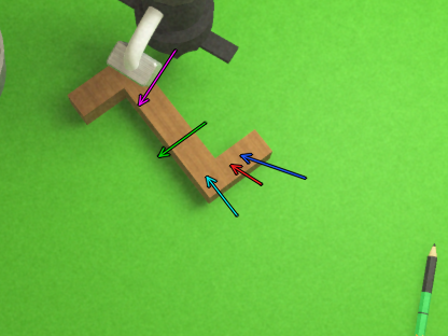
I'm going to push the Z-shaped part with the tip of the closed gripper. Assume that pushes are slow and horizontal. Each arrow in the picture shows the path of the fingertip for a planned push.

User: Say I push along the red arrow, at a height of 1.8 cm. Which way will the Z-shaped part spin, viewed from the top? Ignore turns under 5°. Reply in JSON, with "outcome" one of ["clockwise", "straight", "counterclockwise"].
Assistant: {"outcome": "straight"}
